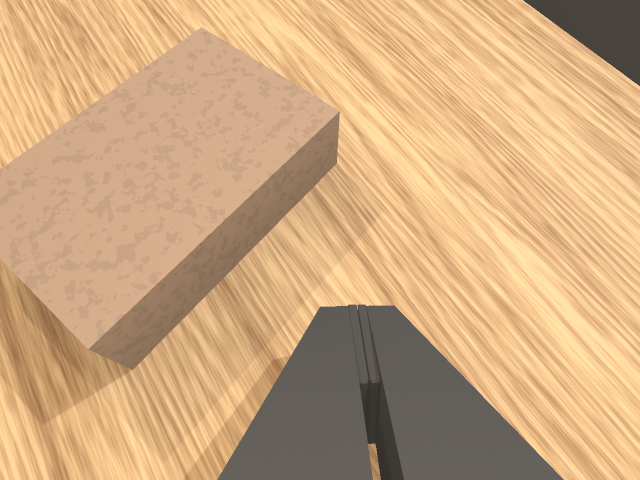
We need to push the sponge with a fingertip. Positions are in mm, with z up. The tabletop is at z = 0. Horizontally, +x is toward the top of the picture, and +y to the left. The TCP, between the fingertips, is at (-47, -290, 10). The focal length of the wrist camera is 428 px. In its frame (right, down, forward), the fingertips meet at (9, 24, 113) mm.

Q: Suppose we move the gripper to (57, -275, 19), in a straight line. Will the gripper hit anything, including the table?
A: Yes.
